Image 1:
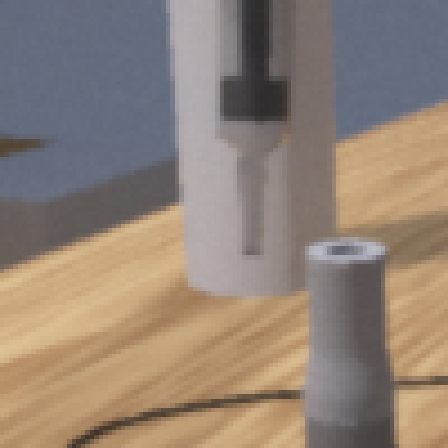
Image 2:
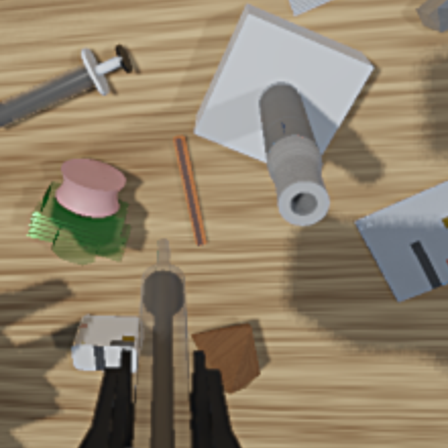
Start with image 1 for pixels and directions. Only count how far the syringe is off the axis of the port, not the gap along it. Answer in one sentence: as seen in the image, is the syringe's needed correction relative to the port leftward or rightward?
Its needed correction is rightward.
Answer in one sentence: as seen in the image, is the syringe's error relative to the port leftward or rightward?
Its error is leftward.
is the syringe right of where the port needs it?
no
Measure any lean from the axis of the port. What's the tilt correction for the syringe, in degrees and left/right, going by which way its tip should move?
3° right
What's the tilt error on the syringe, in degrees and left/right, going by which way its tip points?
3° left
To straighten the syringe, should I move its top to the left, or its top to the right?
Top to the left
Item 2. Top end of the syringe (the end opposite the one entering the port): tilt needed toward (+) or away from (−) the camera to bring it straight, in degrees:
4°
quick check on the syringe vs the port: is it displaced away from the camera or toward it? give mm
toward the camera, 38.1 mm
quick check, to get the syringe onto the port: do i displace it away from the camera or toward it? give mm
away from the camera, 38.1 mm
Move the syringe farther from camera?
Yes
